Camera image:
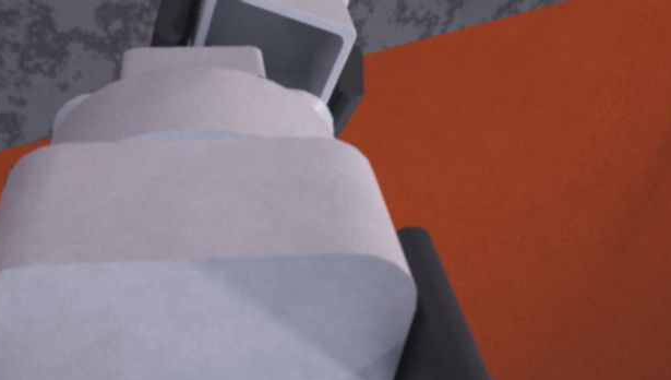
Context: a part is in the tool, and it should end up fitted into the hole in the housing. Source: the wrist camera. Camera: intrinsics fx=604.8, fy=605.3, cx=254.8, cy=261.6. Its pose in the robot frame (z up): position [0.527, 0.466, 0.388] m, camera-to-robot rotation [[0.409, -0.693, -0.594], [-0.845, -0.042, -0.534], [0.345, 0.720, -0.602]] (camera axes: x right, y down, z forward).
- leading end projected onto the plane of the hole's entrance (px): (196, 73)

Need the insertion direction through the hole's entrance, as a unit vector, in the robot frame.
[0.00, -0.37, -0.93]
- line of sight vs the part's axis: 28°
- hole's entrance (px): (269, 56)
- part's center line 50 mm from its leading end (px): (197, 224)

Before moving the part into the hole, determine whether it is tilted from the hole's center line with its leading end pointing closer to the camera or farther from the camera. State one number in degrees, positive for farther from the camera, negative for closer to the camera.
-4

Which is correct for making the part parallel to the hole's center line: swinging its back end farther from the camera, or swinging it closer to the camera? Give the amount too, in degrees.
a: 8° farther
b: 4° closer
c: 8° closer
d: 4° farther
b

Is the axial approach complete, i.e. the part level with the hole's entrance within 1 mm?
no

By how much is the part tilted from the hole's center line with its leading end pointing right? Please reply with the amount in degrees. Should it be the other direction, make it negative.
-4

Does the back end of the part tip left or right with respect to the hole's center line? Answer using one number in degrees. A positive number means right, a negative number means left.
+4
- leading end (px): (194, 85)
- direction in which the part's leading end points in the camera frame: [-0.08, -0.70, 0.71]

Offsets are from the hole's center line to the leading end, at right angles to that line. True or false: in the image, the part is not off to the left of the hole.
False

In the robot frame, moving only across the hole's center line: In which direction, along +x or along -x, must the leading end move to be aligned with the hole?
+x

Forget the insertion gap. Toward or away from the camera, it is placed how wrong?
Too far away from the camera

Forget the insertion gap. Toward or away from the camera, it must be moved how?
Toward the camera

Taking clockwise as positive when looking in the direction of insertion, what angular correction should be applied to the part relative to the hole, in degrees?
18°

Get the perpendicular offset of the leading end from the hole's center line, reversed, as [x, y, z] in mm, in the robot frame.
[11.0, -13.5, 5.3]
